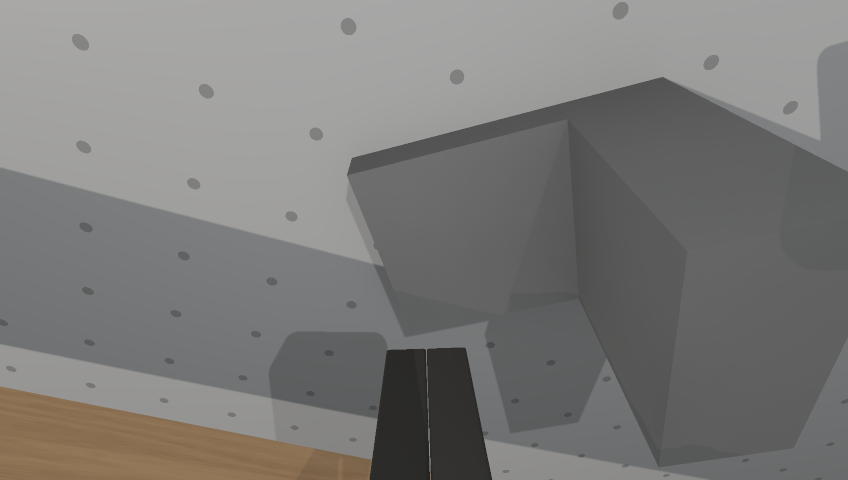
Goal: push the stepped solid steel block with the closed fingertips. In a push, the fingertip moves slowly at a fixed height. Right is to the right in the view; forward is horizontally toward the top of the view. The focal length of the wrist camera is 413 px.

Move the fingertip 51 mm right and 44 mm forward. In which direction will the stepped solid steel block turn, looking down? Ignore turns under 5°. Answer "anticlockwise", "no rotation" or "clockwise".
clockwise

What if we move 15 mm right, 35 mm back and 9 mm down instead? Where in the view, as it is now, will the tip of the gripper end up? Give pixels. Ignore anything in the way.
(475, 422)

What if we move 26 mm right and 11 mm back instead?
(531, 401)
